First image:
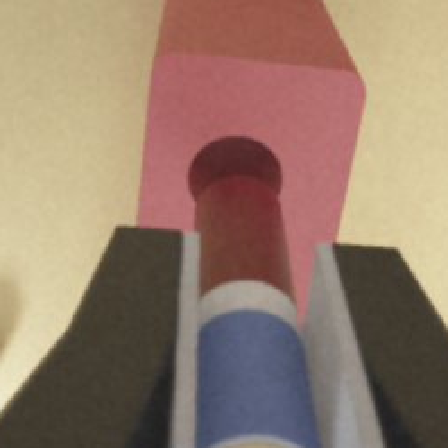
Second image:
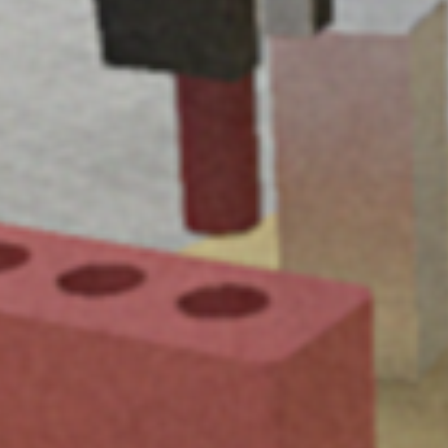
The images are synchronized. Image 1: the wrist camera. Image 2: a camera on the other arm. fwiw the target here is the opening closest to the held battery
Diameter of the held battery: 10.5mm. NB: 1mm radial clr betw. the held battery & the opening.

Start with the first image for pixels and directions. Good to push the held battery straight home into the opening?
Yes. It's lined up and straight, so guide it straight in.
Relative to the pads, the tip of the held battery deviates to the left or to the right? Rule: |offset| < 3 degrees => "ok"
ok
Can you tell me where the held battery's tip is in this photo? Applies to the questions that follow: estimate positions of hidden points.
x=237, y=213
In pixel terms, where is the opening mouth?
x=235, y=179
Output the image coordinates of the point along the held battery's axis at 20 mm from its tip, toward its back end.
x=243, y=308
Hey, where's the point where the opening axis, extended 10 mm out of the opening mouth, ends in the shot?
x=237, y=215
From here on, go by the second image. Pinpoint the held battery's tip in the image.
x=223, y=225
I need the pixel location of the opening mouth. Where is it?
x=223, y=301
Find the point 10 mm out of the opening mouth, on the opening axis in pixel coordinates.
x=219, y=229
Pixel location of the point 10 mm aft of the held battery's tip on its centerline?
x=218, y=151
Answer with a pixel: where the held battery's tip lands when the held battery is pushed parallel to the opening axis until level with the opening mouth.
x=227, y=302
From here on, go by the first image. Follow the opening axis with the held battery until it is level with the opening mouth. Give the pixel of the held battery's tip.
x=235, y=175
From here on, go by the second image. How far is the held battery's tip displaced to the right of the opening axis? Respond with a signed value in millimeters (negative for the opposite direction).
1
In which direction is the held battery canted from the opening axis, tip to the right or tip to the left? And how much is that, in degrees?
0.1 degrees right
